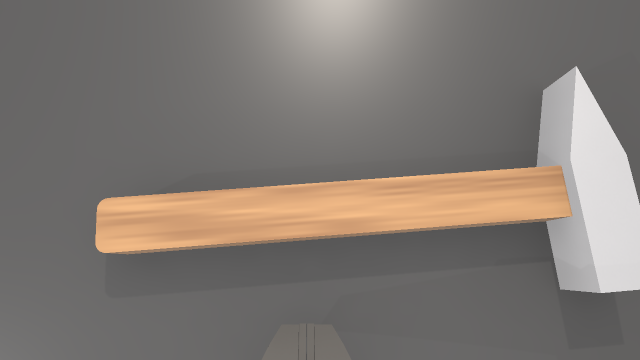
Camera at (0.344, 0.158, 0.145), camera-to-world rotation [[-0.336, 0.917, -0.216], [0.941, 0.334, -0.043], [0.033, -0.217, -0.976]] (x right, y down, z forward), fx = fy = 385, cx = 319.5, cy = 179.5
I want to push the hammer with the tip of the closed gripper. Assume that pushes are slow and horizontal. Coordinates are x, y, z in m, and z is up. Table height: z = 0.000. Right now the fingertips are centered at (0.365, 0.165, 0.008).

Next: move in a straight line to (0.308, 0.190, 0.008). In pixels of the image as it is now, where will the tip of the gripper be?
(426, 201)

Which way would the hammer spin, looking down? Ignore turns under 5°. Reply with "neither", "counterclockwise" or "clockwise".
clockwise
